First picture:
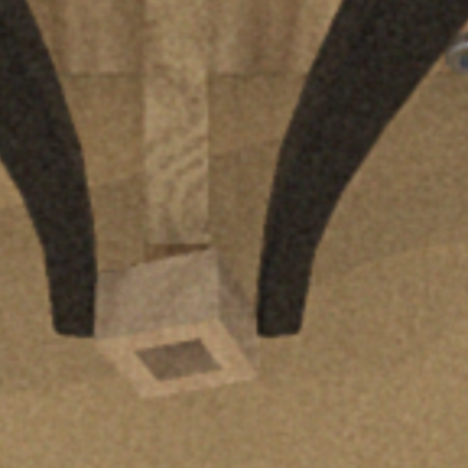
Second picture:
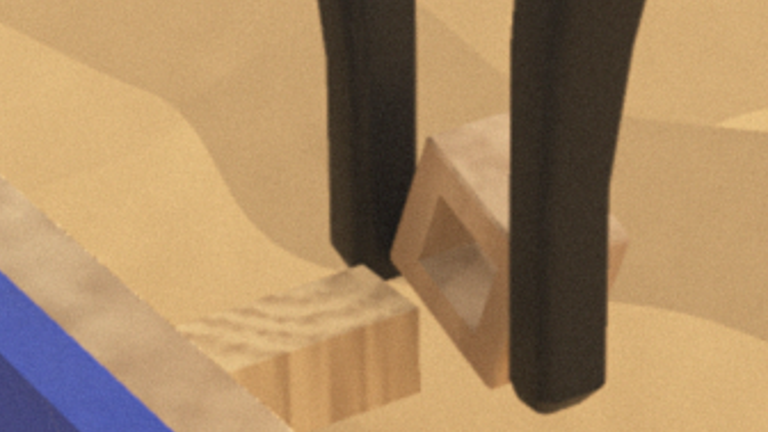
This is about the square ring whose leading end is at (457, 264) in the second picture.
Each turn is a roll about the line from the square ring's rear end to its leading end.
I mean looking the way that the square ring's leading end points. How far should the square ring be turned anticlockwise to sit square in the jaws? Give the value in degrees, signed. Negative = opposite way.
-22

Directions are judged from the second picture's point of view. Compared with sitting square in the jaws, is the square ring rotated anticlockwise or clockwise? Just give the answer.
clockwise

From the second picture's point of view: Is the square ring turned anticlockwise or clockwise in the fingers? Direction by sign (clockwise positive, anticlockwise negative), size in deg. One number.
22
